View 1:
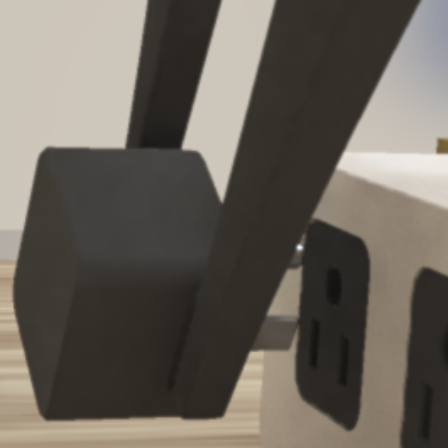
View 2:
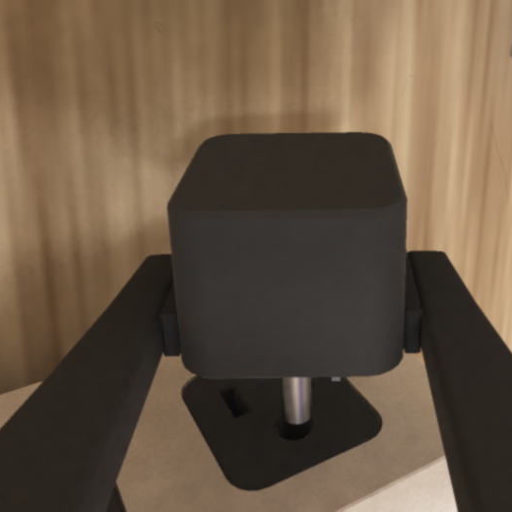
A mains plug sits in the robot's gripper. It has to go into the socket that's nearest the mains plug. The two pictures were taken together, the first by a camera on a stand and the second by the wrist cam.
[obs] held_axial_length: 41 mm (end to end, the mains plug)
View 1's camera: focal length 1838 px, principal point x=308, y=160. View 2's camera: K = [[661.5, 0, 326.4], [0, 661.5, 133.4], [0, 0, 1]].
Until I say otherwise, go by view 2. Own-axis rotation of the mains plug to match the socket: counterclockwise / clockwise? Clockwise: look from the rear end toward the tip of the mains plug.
Counterclockwise
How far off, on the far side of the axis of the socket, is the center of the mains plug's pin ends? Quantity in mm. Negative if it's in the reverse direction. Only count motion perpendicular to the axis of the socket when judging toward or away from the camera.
-5.3
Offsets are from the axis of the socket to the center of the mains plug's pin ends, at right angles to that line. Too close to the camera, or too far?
Too close.
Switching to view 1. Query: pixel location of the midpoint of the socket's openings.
x=330, y=321
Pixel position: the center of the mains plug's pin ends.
x=290, y=282
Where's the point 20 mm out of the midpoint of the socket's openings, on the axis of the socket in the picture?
x=213, y=323
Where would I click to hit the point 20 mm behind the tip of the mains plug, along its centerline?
x=171, y=282
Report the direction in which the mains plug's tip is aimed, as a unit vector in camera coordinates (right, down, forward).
[0.93, 0.02, 0.37]
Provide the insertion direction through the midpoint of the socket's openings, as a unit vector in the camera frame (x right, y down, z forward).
[0.93, 0.02, 0.37]
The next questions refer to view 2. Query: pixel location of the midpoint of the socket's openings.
x=278, y=404
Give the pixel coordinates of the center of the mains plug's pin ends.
x=298, y=391
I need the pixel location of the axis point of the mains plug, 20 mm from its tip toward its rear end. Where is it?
x=295, y=286
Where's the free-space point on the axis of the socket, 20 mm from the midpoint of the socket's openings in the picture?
x=274, y=307
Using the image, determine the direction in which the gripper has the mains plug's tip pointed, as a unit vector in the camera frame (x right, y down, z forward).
[0.01, 0.95, 0.31]
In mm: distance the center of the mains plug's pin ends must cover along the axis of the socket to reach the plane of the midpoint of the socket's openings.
7.0 mm
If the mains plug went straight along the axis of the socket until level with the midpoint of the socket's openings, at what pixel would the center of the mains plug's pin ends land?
x=299, y=424
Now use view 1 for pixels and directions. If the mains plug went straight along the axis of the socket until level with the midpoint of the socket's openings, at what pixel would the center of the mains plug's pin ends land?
x=331, y=282
